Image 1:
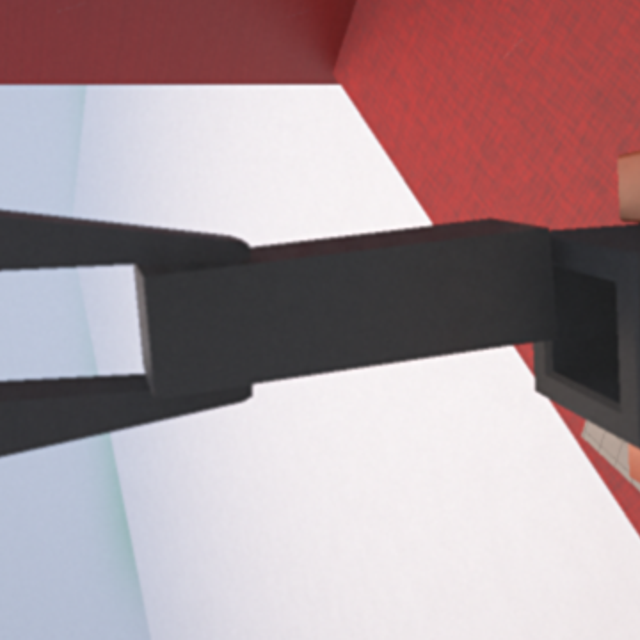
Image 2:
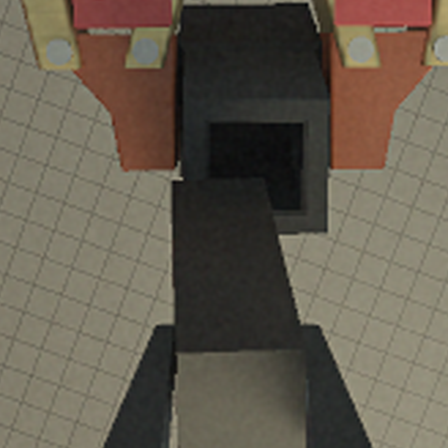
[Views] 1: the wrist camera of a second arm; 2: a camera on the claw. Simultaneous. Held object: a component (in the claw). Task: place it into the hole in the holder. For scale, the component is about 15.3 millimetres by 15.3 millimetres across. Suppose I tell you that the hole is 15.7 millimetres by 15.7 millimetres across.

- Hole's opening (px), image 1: (577, 330)
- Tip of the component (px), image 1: (522, 274)
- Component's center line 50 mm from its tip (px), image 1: (182, 320)
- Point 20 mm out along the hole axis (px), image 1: (438, 343)
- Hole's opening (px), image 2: (256, 168)
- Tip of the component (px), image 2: (217, 222)
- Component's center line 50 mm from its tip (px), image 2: (239, 385)
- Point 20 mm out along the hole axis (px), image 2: (261, 219)
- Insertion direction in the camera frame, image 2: [-0.03, -0.26, 0.97]
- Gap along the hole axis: 3.2 mm
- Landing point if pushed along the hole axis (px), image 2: (217, 214)
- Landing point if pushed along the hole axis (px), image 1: (542, 273)
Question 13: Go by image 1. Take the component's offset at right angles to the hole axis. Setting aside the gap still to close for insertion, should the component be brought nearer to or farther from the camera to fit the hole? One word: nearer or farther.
nearer
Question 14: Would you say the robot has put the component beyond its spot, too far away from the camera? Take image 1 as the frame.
Yes
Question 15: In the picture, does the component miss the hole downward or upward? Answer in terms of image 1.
It misses upward in the picture.
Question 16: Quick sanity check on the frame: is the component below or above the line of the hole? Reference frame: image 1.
Above
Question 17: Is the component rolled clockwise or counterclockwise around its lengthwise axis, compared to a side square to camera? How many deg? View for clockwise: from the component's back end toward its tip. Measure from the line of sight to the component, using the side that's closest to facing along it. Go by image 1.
Clockwise, 13 degrees
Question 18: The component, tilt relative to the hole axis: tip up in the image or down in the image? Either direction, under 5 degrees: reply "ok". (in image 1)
ok
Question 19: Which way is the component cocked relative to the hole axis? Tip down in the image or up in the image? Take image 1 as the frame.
Up
